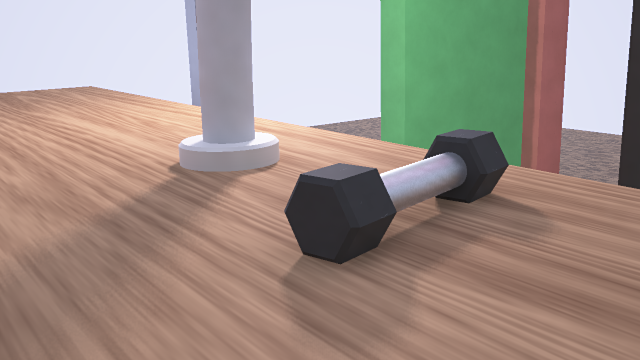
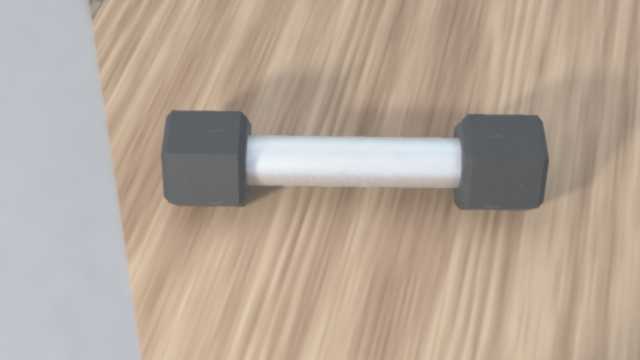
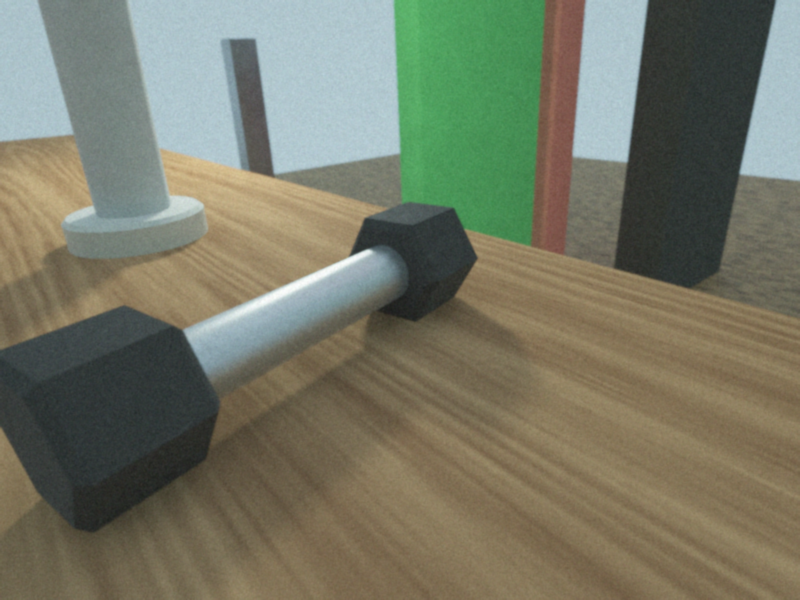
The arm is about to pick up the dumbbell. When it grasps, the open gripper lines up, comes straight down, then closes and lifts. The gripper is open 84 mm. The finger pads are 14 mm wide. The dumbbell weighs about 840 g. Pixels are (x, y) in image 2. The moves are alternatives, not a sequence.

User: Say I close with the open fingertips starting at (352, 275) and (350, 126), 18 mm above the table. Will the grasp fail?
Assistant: No.

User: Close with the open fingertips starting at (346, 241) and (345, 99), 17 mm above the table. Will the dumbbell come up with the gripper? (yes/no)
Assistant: yes
